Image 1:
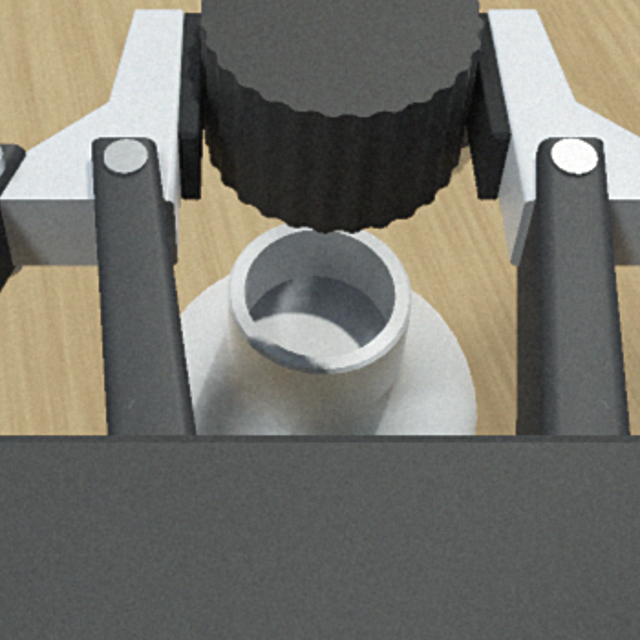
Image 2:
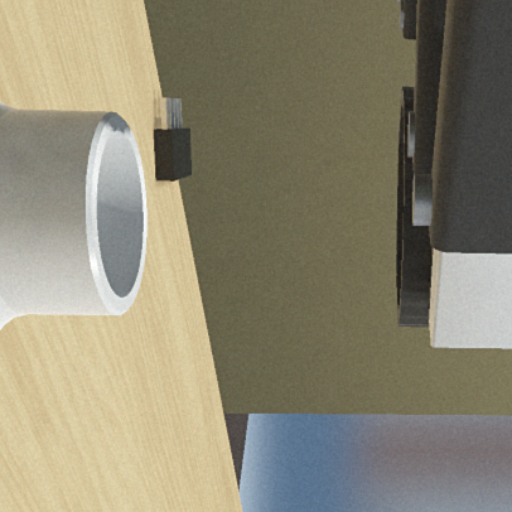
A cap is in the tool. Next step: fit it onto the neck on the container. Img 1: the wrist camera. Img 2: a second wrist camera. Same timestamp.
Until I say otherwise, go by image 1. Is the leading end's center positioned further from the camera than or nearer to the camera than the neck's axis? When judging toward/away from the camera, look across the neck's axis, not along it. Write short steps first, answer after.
Image 1: leading end at [332, 130], neck at [319, 290]
Image 2: leading end at [399, 208], neck at [122, 215]
Let g be the gap along the axis, d the offset away from image 1's camera, and s the offset to the right in image 1
s ≈ 0.2 mm
In image 1 it looks 19.7 mm out along the axis: 0.57 g + 0.82 d = 19.7
In image 2 it looks 35.8 mm out along the axis: 0.96 g + 0.1 d - 0.25 s = 35.8
Solving: g = 37.6 mm, d = -2.1 mm
=> nearer
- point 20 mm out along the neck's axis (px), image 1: [325, 205]
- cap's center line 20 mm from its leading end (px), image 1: [340, 13]
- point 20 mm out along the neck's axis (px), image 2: [271, 218]
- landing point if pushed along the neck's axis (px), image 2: [120, 202]
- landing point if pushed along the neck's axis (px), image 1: [320, 301]
